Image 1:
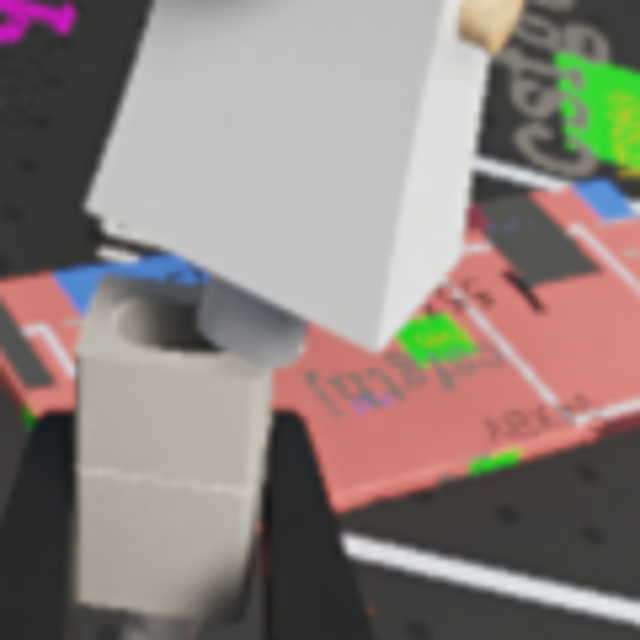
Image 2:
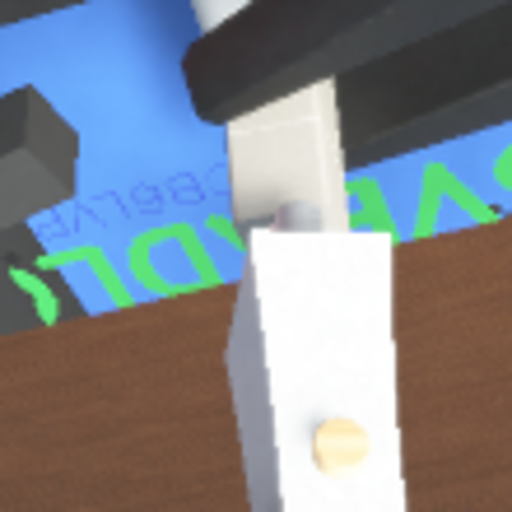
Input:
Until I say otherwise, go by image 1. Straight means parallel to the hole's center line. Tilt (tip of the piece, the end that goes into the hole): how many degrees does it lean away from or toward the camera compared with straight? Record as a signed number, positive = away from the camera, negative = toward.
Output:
2°

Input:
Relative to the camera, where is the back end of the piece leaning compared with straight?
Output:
Toward the camera

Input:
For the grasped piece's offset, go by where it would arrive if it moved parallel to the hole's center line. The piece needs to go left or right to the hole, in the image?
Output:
Left

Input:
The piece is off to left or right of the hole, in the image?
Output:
Right

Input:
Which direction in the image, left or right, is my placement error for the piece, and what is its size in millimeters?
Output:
Right, 4.9 mm

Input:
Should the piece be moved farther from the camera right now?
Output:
Yes

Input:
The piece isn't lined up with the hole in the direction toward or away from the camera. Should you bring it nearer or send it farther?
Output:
Farther

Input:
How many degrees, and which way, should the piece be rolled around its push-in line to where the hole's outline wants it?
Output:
21° counterclockwise.

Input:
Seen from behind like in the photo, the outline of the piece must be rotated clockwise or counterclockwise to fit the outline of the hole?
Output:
counterclockwise

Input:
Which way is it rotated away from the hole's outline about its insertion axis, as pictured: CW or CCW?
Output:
CW

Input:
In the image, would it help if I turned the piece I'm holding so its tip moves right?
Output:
Yes

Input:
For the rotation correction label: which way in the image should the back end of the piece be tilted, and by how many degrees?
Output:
Left, 7°
